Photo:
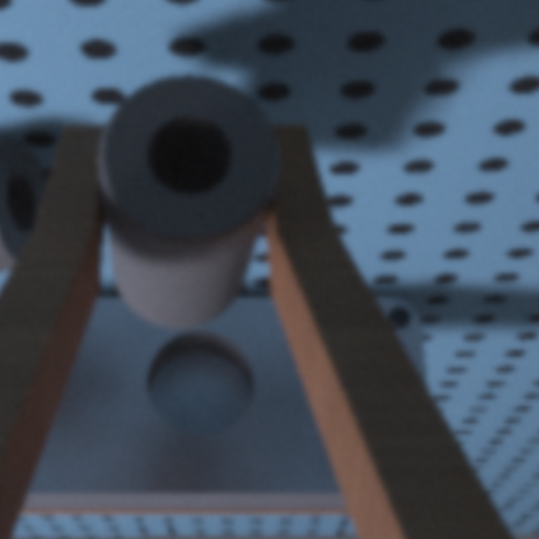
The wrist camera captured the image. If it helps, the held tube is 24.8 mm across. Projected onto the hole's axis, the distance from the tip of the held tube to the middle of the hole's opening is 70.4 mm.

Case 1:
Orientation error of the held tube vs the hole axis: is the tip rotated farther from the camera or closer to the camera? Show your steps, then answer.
If it were straight, the held tube would be seen about 23° from end-on
It's seen about 15° from end-on
Its rear end leans 23 - 15 = 8° closer to the camera, so its tip points farther from the camera
Answer: Farther

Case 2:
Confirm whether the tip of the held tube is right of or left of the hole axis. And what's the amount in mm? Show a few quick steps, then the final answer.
Tip at [179, 262], hole at [200, 381]
Gap along the axis ≈ 70.4 mm
Pushed straight in, it lands at [181, 378]
Its miss has a component of 19.3 px left
Scale that way ≈ 4.17 px/mm
Offset = 19.3 / 4.17 = 4.6 mm
Answer: Left, 4.6 mm

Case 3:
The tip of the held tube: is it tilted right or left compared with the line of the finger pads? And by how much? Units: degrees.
Left, 2°

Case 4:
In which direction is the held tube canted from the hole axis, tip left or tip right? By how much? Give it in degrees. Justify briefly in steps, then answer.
Tip at [179, 262]
50 mm back along its center line: [188, 169]
If it were straight, that would be at [178, 123]
The difference has a component of 10.9 px right
At about 7.06 px/mm, that's 10.9 / 7.06 = 1.5 mm
Its rear end leans asin(1.5 / 50) = 2° that way, so its tip points left
Answer: Left, 2°
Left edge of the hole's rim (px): [146, 380]
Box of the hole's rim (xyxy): [147, 331, 253, 434]
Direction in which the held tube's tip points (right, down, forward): [-0.03, 0.33, 0.94]
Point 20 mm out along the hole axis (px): [201, 354]
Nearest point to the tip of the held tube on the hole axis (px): [205, 266]
